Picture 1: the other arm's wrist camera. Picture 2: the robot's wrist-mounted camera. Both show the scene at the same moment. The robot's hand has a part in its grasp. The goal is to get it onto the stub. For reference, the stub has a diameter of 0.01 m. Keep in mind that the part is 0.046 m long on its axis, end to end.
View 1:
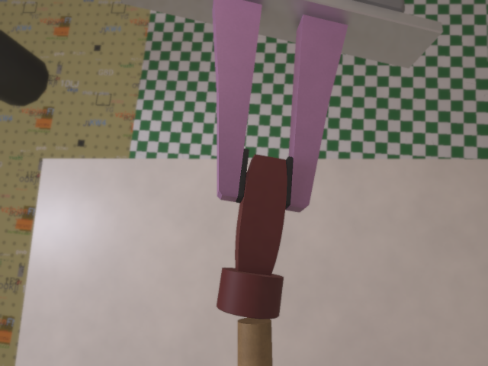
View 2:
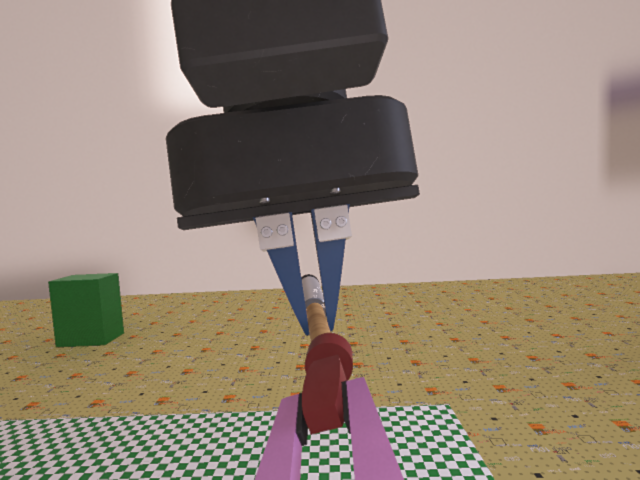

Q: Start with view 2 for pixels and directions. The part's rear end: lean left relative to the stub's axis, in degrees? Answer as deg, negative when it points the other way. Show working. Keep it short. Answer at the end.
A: Leading end at (329, 354)
30 mm back along its center line: (325, 391)
If it were straight, that would be at (339, 391)
The difference has a component of 13.8 px left
At about 3.04 px/mm, that's 13.8 / 3.04 = 4.5 mm
Its rear end leans asin(4.5 / 30) = 9° that way, so its leading end points right
=> 9
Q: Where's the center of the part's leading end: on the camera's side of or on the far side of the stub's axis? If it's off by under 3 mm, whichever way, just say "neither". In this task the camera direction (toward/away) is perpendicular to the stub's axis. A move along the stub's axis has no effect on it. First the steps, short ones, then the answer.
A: View 2: leading end at (329, 354), stub at (325, 355)
View 1: leading end at (247, 311), stub at (254, 320)
Let g be the gap along the axis, d the offset away from view 2's camera, and s the offset to the right in view 2
s ≈ 2.1 mm
In view 2 it looks -0.1 mm out along the axis: 0.4 g + 0.91 d - 0.01 s = -0.1
In view 1 it looks 2.6 mm out along the axis: 0.98 g + 0.19 d - 0.02 s = 2.6
Solving: g = 3.0 mm, d = -1.4 mm
=> neither
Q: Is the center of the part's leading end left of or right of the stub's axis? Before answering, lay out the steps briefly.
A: Leading end at (329, 354), stub at (325, 355)
Gap along the axis ≈ 2.9 mm
Pushed straight on, it lands at (329, 351)
Its miss has a component of 5.0 px right
Scale that way ≈ 2.41 px/mm
Offset = 5.0 / 2.41 = 2.1 mm
=> Right
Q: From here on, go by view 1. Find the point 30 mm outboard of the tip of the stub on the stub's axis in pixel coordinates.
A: (252, 218)
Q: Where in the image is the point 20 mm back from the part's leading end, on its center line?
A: (256, 242)
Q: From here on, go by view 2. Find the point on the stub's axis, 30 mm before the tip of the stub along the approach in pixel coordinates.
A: (333, 392)
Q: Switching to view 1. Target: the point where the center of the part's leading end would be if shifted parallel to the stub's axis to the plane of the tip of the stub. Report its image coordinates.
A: (247, 321)
